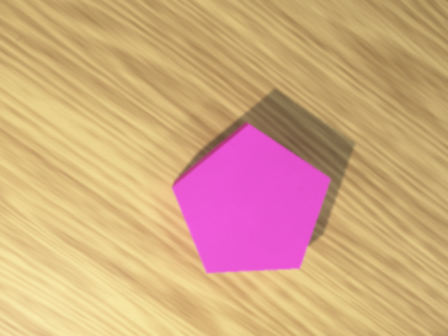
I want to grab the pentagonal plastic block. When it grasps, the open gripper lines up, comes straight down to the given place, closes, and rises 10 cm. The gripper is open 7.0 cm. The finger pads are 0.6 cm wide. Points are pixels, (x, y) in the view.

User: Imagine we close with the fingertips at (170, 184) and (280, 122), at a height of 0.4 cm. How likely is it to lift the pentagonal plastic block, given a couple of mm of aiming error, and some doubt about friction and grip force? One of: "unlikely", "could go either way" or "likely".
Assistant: could go either way
